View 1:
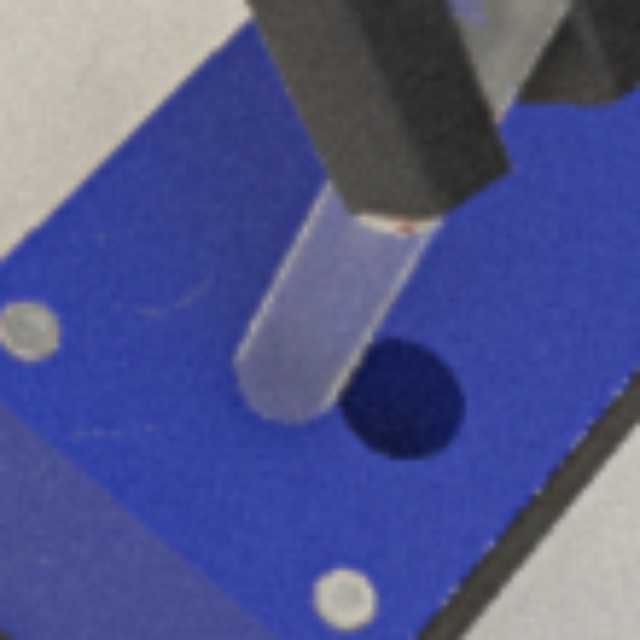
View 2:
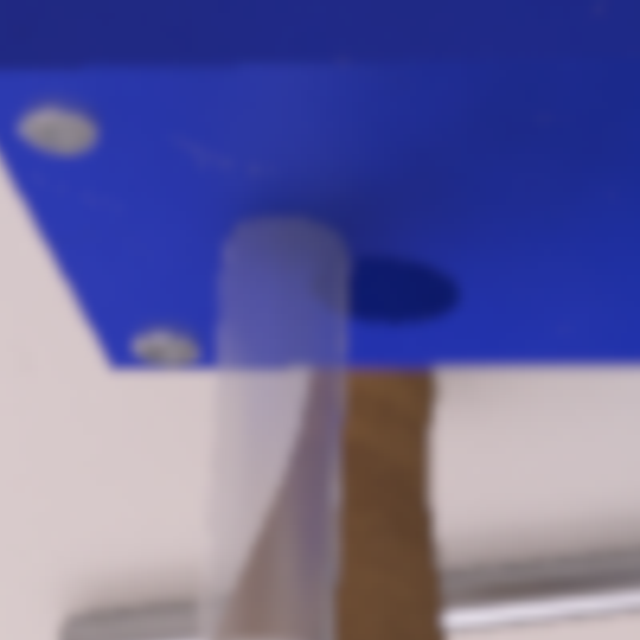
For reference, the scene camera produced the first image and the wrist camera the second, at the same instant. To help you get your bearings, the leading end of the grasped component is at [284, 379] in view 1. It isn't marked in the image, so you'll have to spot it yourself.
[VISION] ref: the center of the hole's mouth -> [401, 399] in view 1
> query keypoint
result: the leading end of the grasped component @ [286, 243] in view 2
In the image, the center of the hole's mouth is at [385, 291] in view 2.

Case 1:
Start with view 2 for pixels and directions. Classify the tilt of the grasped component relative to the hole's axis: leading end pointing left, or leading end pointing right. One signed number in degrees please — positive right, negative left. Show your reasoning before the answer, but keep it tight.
Leading end at [286, 243]
20 mm back along its center line: [272, 522]
If it were straight, that would be at [261, 526]
The difference has a component of 10.5 px right
At about 15.91 px/mm, that's 10.5 / 15.91 = 0.7 mm
Its tail end leans asin(0.7 / 20) = 2° that way, so its leading end points left
Answer: -2

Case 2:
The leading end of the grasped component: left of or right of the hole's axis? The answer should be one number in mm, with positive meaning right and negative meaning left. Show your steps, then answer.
Leading end at [286, 243], hole at [385, 291]
Gap along the axis ≈ 0.3 mm
Pushed straight in, it lands at [286, 239]
Its miss has a component of 102.6 px left
Scale that way ≈ 15.04 px/mm
Offset = 102.6 / 15.04 = 6.8 mm
Answer: -6.8

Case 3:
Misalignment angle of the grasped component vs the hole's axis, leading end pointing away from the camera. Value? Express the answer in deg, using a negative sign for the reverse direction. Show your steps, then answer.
If it were straight, the grasped component would be seen about 63° from end-on
It's seen about 61° from end-on
Its tail end leans 63 - 61 = 2° toward the camera, so its leading end points away from the camera
Answer: 2

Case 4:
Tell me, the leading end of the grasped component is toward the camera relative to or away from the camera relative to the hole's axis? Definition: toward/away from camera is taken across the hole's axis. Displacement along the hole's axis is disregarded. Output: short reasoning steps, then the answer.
View 2: leading end at [286, 243], hole at [385, 291]
View 1: leading end at [284, 379], hole at [401, 399]
Let g be the gap along the axis, d the offset away from view 2's camera, and s the offset to the right in view 2
s ≈ -6.8 mm
In view 2 it looks -2.6 mm out along the axis: 0.89 g + 0.45 d + 0.01 s = -2.6
In view 1 it looks -8.2 mm across the axis (right is positive): 0.95 d + 0.3 s = -8.2
Solving: g = 0.4 mm, d = -6.5 mm
Answer: toward
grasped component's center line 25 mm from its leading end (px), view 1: [375, 215]
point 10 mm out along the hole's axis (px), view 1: [439, 343]
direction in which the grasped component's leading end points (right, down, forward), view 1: [-0.26, 0.53, 0.81]
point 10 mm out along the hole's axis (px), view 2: [375, 426]
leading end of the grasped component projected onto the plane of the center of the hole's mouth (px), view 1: [283, 381]
